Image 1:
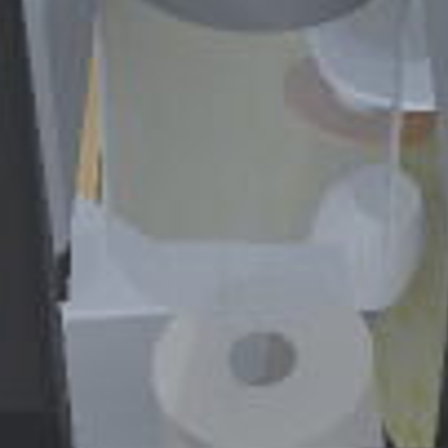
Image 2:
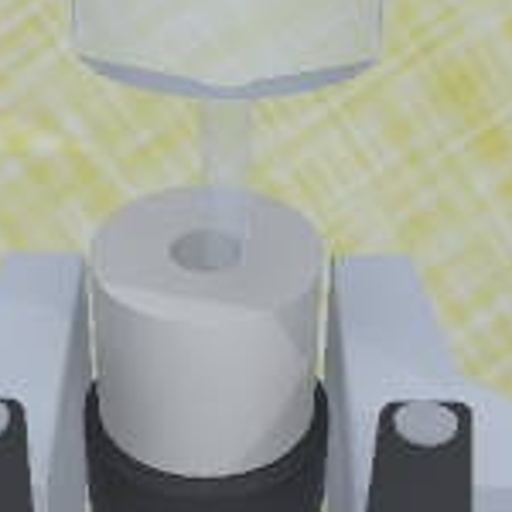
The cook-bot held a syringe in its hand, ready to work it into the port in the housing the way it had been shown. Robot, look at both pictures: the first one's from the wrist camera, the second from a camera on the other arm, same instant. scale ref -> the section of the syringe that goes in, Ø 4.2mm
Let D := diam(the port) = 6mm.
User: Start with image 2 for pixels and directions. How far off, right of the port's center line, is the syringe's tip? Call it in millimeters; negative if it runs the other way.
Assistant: 1.5
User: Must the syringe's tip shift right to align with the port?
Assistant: No
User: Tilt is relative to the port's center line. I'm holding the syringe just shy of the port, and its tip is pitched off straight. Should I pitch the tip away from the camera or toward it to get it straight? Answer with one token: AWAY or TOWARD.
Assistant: AWAY
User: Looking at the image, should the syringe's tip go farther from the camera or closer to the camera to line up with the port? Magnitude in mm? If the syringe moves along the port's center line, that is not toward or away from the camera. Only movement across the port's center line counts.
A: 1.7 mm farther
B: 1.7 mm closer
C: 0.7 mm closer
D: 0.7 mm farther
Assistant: A
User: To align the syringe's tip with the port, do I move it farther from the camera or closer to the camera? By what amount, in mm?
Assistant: Farther, 1.7 mm
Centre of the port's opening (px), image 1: (262, 358)
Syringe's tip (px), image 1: (243, 372)
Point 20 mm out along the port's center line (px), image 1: (236, 193)
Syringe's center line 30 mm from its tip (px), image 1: (250, 111)
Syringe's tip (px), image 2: (224, 259)
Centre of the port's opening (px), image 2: (206, 250)
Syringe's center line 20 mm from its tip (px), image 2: (227, 20)
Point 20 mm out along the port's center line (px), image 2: (205, 28)
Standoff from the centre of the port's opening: 0.3 mm
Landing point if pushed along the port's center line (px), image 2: (224, 262)
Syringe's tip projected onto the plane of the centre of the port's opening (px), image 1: (243, 374)
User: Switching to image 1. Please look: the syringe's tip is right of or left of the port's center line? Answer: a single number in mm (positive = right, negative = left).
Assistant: -1.8
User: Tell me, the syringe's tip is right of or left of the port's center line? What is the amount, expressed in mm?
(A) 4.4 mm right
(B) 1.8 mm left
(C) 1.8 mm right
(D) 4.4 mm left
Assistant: B
